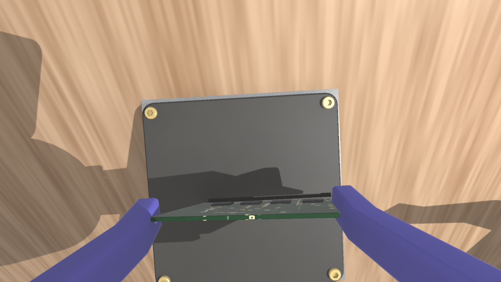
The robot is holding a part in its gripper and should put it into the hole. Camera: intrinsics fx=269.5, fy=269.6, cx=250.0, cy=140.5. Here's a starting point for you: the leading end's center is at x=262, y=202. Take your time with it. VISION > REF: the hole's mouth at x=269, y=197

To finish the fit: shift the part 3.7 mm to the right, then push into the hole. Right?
Not yet. Tilt the part's rear end 9.9° to the right and 12.0° away from the viewer, pivoting on its leading end. Then make that move, and slide it straight in.
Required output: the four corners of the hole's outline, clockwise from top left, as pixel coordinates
x=208, y=198, x=329, y=192, x=330, y=196, x=209, y=202
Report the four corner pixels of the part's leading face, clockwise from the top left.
x=204, y=202, x=326, y=198, x=327, y=201, x=204, y=205
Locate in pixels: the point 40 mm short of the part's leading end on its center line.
x=244, y=213
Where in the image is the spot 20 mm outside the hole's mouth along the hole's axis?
x=271, y=209
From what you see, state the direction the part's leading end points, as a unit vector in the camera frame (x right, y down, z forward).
[0.22, 0.12, 0.97]
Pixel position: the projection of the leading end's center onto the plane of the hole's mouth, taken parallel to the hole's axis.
x=262, y=198
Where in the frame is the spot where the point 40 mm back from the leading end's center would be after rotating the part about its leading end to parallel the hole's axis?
x=266, y=233
